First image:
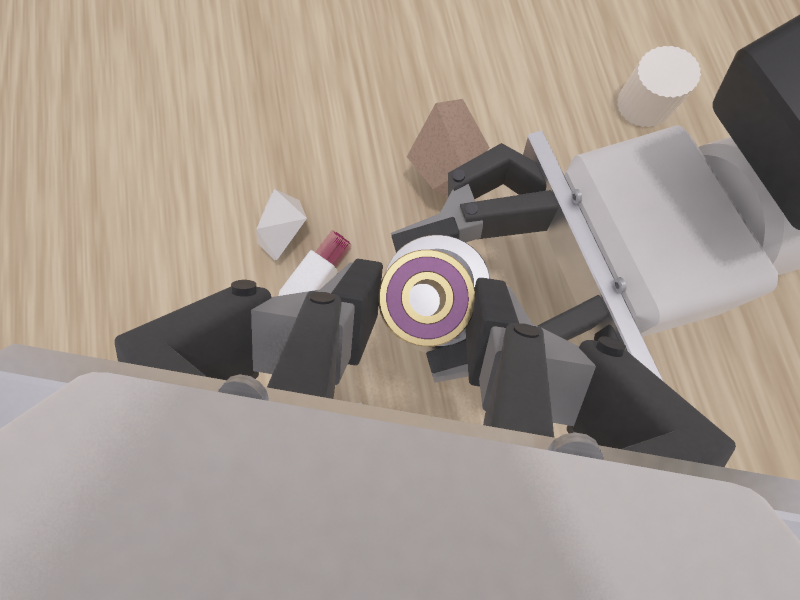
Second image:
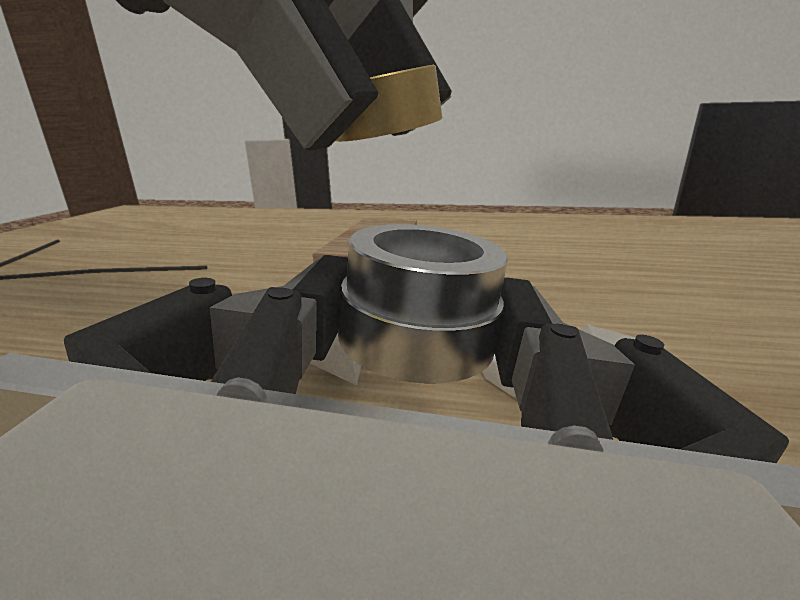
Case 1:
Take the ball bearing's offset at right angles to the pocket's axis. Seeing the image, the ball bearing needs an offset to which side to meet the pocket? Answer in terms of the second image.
The right
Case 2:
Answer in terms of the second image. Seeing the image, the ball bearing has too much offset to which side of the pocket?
The left
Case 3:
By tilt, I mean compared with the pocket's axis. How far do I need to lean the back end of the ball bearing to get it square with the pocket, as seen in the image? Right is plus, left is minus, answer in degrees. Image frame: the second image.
16.2°
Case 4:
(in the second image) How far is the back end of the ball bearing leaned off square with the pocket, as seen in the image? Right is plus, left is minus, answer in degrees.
-16.2°
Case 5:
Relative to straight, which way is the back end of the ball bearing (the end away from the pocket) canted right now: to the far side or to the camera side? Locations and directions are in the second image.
Camera side
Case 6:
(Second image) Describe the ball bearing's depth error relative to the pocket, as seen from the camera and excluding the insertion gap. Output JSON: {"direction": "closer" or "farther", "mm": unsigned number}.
{"direction": "farther", "mm": 7.3}
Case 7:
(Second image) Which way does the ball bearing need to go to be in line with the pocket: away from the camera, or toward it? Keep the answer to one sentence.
It needs to go toward the camera.
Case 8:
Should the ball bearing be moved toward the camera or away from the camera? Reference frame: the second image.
toward the camera
